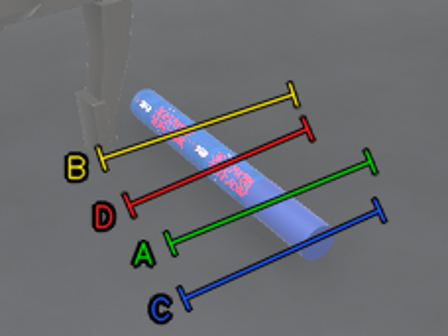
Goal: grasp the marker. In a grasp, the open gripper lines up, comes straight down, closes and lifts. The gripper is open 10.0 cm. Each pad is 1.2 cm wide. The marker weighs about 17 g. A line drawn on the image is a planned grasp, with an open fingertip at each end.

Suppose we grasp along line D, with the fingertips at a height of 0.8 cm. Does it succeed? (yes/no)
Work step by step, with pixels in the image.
Open fingertips: (129, 205) and (307, 128)
Way in: clear.
The fingers overlap it by 0.8 cm from their tips.
Width at the pads: 1.6 cm
Once gripped, the pads press on it about 5° from head-on.
Weight: about 17 g
Center of mass: (221, 165), 0.1 cm horizontally from the middle of where it's gripped
The pads can hold that.
Answer: yes
